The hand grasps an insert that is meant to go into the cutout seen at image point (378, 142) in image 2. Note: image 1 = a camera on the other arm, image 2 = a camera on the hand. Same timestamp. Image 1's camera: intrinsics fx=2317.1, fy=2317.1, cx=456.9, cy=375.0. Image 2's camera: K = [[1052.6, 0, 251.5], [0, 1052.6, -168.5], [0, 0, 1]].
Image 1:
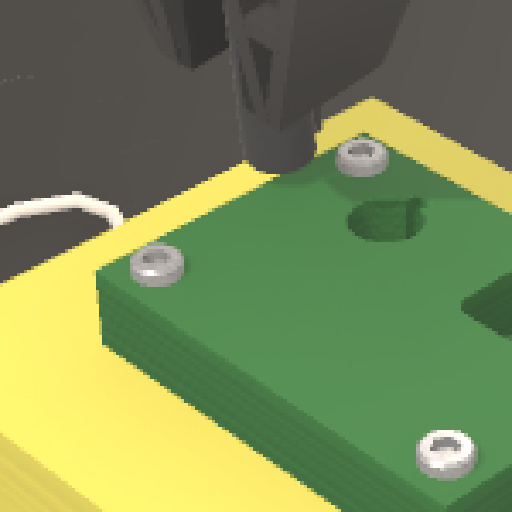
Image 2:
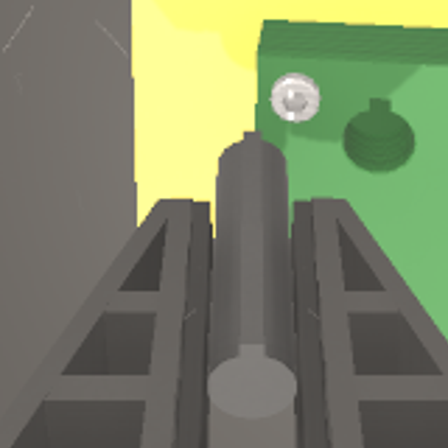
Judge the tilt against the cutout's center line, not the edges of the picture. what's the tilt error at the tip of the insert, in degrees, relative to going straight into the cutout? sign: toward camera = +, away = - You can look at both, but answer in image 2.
+8°

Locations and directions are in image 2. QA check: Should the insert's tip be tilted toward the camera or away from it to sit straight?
The tip should be tilted 8° away from the camera.

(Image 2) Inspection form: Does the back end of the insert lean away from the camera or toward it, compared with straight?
The back end leans 8° away from the camera.

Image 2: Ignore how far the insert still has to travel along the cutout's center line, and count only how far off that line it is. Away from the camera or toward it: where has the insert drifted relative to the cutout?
Away from it

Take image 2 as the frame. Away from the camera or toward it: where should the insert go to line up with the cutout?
Toward it

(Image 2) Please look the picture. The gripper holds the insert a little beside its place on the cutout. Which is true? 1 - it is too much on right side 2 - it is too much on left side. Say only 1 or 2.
2

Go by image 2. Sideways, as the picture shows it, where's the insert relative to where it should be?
Too far left

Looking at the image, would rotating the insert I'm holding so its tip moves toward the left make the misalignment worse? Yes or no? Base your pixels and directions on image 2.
Yes
